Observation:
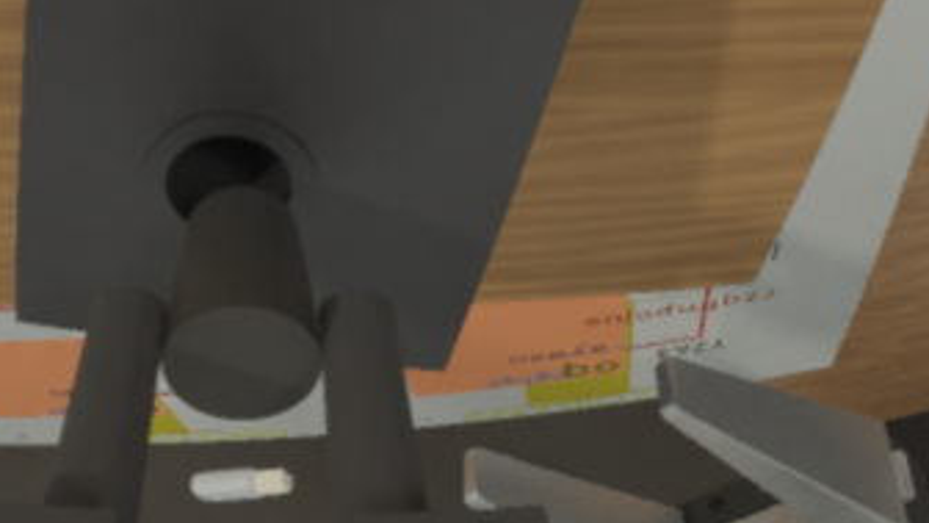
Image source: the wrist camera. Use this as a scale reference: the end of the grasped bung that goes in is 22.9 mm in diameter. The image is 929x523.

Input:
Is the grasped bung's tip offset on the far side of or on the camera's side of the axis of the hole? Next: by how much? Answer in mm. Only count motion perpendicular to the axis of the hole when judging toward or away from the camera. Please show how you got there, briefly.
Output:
Tip at (242, 231), hole at (228, 187)
Gap along the axis ≈ 9.6 mm
Pushed straight in, it lands at (243, 198)
Its miss has a component of 10.6 px away from the camera
Scale that way ≈ 4.26 px/mm
Offset = 10.6 / 4.26 = 2.5 mm
So: 2.5 mm to the far side
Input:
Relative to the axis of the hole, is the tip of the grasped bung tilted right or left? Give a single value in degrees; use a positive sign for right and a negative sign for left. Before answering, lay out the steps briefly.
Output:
Tip at (242, 231)
30 mm back along its center line: (241, 345)
If it were straight, that would be at (239, 354)
The difference has a component of 2.3 px right
At about 6.48 px/mm, that's 2.3 / 6.48 = 0.4 mm
Its rear end leans asin(0.4 / 30) = 1° that way, so its tip points left
So: -1
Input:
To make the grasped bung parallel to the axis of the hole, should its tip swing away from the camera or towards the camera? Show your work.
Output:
If it were straight, the grasped bung would be seen about 40° from end-on
It's seen about 36° from end-on
Its rear end leans 40 - 36 = 4° towards the camera, so its tip points away from the camera
So: Towards
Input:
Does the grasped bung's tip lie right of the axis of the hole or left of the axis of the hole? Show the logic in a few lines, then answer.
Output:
Tip at (242, 231), hole at (228, 187)
Gap along the axis ≈ 9.6 mm
Pushed straight in, it lands at (243, 198)
Its miss has a component of 14.9 px right
Scale that way ≈ 5.43 px/mm
Offset = 14.9 / 5.43 = 2.7 mm
So: Right
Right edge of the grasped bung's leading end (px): (296, 233)
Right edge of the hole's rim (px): (292, 189)
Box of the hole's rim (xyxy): [165, 135, 292, 235]
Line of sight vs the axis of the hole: 38°
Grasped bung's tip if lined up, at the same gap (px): (227, 220)
